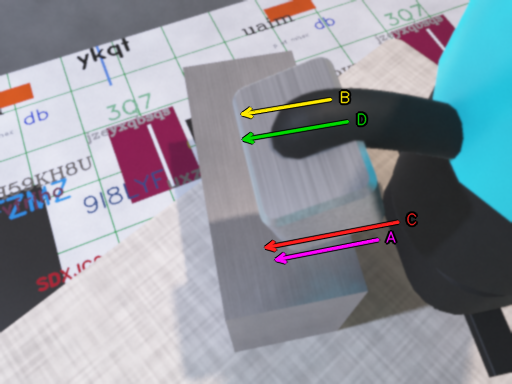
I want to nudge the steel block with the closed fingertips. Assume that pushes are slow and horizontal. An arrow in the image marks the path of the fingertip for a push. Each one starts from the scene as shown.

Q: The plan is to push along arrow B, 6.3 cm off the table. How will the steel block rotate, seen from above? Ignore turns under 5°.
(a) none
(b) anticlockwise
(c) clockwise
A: b

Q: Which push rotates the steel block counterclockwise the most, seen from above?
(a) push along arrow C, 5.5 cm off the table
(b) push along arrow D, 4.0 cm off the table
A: (b)
